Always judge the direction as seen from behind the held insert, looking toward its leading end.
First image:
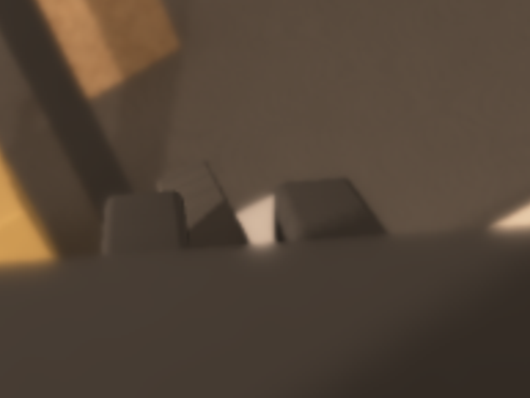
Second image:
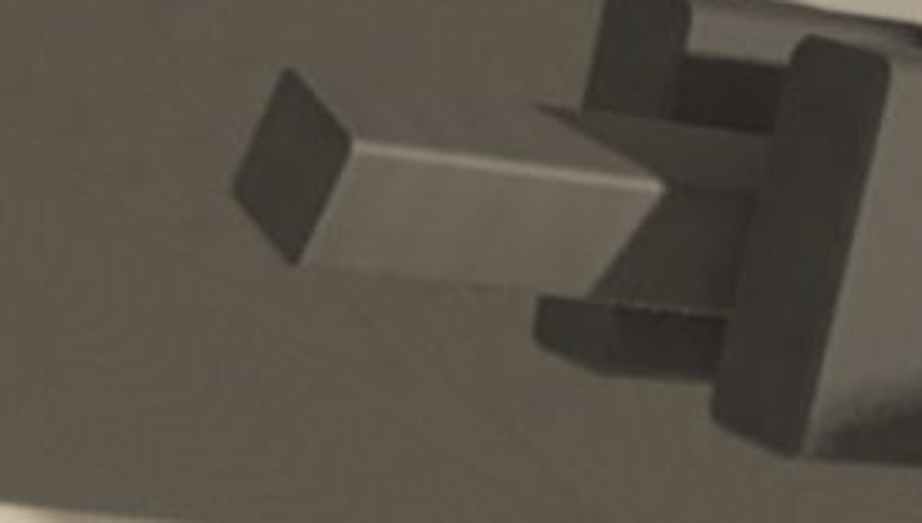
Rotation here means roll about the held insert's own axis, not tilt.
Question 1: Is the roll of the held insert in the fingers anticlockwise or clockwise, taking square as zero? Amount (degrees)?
20 degrees anticlockwise
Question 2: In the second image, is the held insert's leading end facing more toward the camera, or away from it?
toward
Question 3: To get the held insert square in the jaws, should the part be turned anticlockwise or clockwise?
clockwise
